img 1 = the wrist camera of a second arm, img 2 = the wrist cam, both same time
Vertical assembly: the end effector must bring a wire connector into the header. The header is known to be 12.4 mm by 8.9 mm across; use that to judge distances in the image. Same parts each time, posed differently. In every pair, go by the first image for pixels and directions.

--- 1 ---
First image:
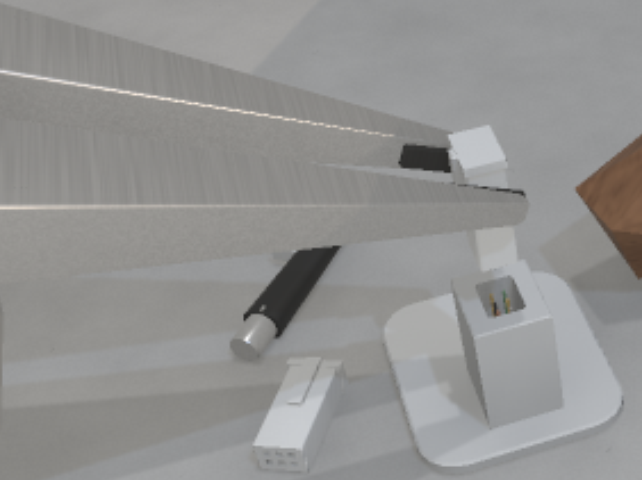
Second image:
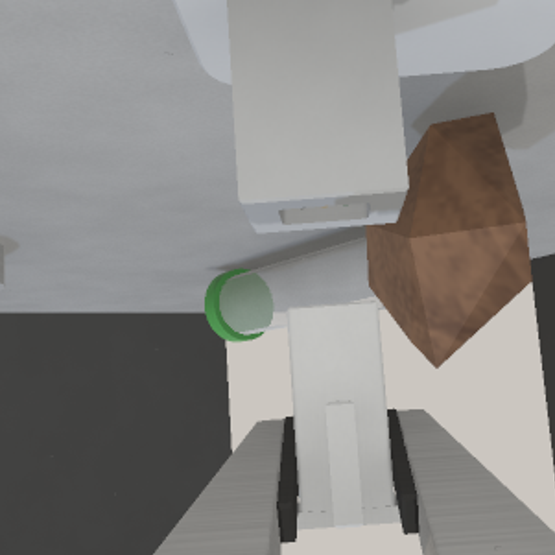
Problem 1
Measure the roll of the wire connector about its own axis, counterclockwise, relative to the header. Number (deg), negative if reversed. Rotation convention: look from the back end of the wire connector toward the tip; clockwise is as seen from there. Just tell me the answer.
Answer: 0
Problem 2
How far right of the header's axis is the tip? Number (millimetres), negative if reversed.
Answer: 0
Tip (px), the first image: [493, 252]

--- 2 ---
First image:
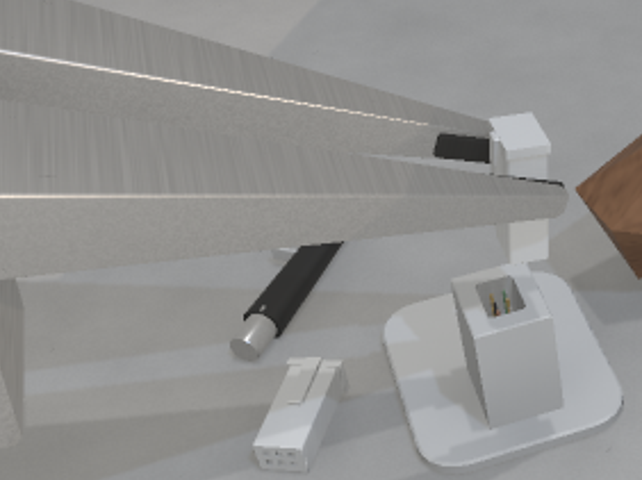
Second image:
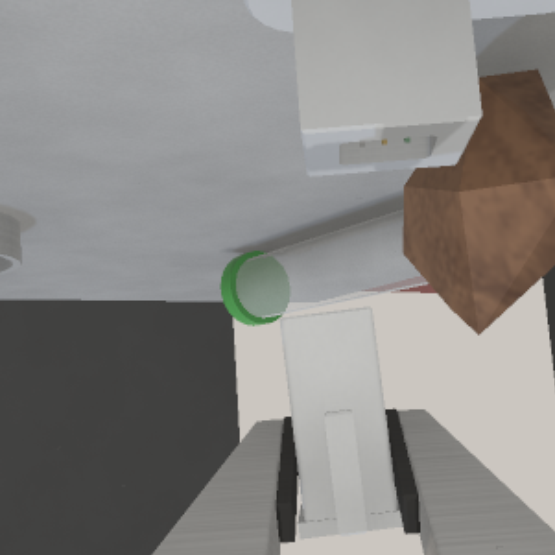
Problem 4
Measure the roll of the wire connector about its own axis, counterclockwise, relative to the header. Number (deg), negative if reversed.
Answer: 0
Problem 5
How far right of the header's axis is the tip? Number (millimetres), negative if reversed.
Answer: 6
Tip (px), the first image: [522, 247]
